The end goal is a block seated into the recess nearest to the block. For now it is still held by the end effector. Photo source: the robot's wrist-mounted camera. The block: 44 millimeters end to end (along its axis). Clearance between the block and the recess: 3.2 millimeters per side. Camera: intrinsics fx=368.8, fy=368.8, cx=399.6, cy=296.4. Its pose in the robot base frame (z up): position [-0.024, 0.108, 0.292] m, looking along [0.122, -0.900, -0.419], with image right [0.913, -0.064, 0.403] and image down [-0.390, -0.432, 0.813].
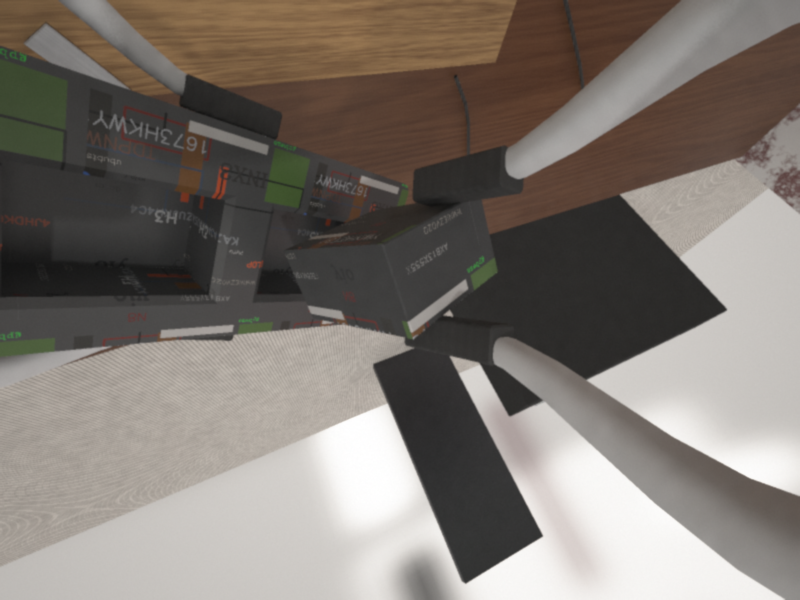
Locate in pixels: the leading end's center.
(344, 261)
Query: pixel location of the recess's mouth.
(322, 259)
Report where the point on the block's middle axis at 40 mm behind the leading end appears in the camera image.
(437, 260)
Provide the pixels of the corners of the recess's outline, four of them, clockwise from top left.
(277, 210), (374, 228), (355, 295), (259, 297)
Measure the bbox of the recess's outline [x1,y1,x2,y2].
[259, 210, 374, 297]
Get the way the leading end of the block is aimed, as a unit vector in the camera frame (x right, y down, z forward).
[-0.68, -0.06, 0.73]
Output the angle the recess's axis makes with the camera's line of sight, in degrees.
41°
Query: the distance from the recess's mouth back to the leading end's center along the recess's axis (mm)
15 mm
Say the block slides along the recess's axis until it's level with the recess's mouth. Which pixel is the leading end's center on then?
(317, 246)
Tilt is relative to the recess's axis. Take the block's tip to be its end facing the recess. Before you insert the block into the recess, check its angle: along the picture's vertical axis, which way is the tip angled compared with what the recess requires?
Down
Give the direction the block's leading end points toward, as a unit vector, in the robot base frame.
[-0.50, -0.59, -0.63]
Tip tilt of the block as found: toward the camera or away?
As found, the tip is tilted 14° away from the camera.
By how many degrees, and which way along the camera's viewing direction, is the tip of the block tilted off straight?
14° away from the camera
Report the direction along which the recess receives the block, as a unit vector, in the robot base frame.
[-0.41, -0.31, -0.86]
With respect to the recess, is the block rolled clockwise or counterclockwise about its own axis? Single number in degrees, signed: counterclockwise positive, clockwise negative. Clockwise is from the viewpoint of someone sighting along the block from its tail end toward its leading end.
28
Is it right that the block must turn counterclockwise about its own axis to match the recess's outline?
no
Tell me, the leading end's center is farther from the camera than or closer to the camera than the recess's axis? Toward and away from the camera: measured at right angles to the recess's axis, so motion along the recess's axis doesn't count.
closer
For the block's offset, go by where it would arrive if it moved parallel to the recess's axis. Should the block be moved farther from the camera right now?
Yes
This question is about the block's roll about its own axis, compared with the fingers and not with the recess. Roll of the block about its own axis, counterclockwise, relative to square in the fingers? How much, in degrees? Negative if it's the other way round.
28
